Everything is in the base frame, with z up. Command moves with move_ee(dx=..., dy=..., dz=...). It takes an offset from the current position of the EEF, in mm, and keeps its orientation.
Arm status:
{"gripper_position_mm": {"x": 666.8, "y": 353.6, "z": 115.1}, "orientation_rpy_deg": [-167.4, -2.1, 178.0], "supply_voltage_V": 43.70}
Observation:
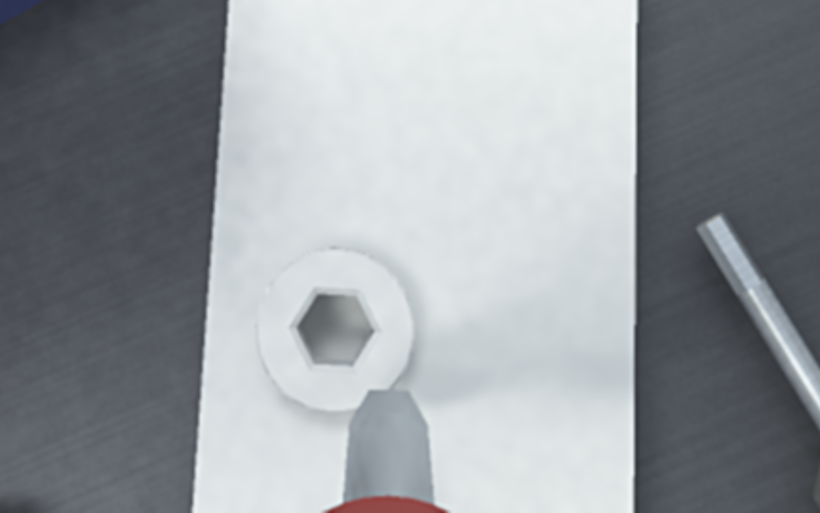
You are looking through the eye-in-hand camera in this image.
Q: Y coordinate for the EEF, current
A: 353.6 mm
